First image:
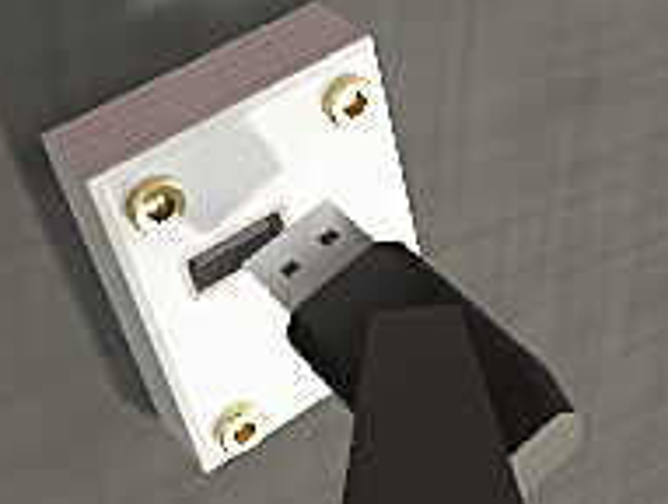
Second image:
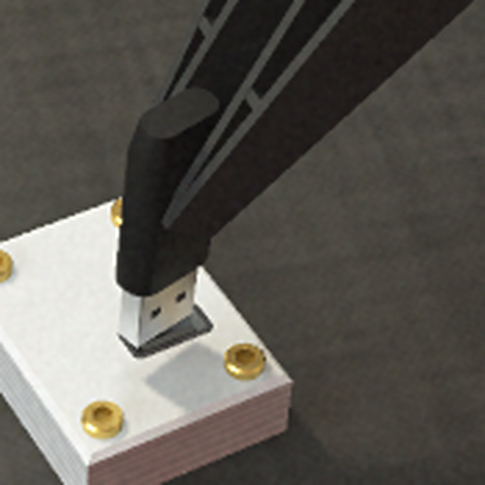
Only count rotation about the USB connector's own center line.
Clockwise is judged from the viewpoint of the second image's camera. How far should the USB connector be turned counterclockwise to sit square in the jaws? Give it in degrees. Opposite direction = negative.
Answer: -20

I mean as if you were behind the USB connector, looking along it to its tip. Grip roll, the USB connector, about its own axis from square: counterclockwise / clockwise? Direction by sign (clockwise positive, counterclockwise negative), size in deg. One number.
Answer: -20
